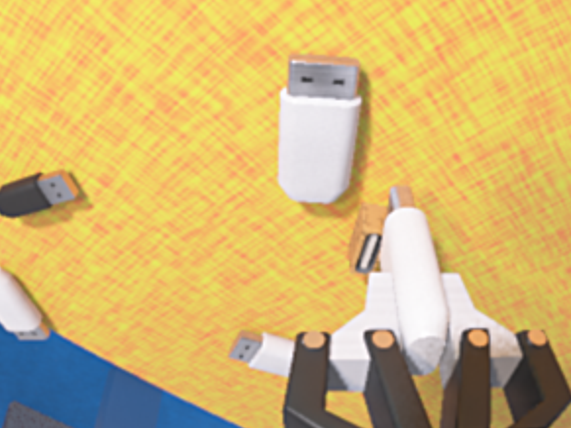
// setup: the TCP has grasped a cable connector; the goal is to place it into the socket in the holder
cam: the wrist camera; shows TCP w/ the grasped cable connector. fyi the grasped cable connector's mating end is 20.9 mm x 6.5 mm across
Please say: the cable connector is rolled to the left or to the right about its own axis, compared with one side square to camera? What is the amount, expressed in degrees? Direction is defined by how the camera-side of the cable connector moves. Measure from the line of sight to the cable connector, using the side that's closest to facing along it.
right, 16°
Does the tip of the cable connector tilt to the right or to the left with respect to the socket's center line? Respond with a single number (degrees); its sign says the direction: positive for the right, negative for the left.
-2
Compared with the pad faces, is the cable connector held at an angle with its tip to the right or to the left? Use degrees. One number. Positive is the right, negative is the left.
0
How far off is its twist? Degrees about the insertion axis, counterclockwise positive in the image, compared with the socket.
+9
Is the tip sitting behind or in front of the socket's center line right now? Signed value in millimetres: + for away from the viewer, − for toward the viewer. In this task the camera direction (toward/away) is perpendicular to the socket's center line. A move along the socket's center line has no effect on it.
-32.5
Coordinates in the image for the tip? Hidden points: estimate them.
x=397, y=212
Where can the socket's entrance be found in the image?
x=369, y=254
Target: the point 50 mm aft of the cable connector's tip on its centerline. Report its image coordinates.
x=422, y=351
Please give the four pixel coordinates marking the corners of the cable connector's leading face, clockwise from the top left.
x=390, y=184, x=412, y=185, x=403, y=237, x=382, y=236
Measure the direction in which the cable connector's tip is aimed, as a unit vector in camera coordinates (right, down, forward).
[-0.01, -0.79, 0.62]
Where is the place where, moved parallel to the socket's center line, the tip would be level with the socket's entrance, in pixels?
x=392, y=182
